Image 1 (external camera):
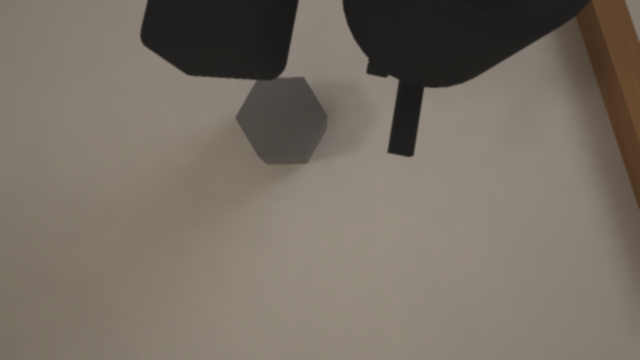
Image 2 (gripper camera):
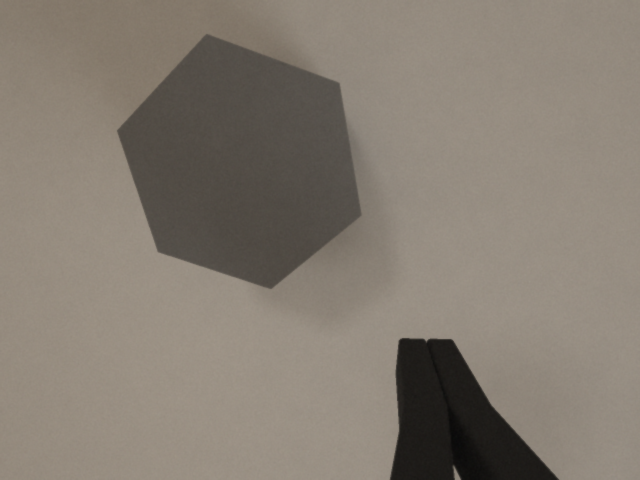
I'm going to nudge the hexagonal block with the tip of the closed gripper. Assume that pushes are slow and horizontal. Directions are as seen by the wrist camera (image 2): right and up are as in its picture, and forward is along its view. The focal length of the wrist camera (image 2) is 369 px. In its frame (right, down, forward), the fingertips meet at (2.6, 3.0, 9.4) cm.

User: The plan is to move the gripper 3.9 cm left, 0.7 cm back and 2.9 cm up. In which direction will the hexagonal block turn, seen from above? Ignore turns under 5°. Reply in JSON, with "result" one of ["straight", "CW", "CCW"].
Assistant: {"result": "CW"}
